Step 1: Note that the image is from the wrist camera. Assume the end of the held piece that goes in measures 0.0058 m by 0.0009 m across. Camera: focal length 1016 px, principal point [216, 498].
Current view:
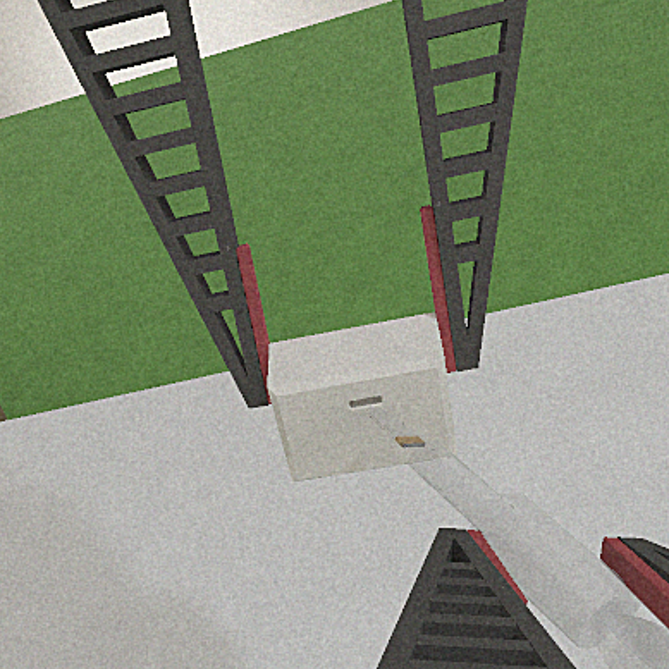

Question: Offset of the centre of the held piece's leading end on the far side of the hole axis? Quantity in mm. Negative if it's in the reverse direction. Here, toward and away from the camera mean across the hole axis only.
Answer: -1.2
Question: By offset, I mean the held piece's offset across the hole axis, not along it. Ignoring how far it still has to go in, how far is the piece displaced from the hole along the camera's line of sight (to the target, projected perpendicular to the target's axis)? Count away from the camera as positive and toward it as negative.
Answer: -1.2 mm
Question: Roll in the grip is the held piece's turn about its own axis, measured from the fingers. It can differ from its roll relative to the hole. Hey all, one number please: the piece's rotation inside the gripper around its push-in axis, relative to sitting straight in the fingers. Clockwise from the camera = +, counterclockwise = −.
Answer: 19°
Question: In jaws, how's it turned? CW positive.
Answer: +19°
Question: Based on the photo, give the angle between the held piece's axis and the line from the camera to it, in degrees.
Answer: 52
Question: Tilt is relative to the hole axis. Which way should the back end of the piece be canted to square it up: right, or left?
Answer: It should be canted left.
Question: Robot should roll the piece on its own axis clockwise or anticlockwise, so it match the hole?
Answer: anticlockwise
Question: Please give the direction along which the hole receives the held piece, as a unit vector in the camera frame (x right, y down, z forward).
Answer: [0.07, -0.62, 0.78]
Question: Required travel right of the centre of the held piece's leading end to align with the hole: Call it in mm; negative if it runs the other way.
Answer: -1.4
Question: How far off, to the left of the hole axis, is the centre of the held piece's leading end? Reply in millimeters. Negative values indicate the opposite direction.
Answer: -1.4
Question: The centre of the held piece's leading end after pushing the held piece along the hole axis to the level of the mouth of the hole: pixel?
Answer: [372, 396]
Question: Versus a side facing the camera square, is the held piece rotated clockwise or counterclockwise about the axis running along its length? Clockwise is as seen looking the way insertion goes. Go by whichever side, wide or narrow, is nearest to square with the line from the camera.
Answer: Counterclockwise
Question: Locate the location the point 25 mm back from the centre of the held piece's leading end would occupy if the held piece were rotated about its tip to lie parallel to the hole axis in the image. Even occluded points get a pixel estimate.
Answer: [380, 487]
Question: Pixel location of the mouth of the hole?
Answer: [365, 402]
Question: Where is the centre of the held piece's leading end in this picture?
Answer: [373, 408]
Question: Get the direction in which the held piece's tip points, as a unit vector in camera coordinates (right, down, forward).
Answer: [-0.49, -0.58, 0.65]
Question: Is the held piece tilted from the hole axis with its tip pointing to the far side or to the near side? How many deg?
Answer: 9 degrees to the near side
